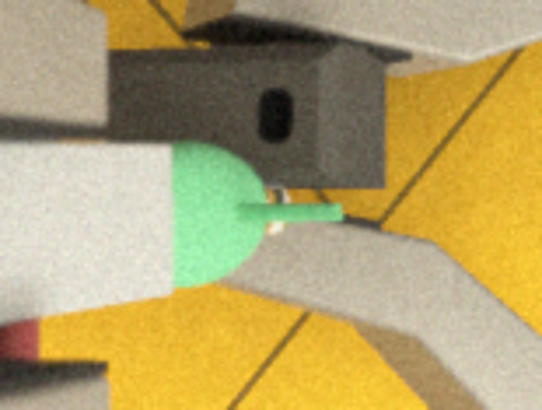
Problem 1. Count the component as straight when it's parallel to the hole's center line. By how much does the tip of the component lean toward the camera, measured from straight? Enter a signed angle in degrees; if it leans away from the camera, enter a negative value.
2°

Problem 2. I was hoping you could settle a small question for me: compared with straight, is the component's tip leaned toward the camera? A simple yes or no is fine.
Yes

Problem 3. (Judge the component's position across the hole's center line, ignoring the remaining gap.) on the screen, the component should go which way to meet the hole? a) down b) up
b
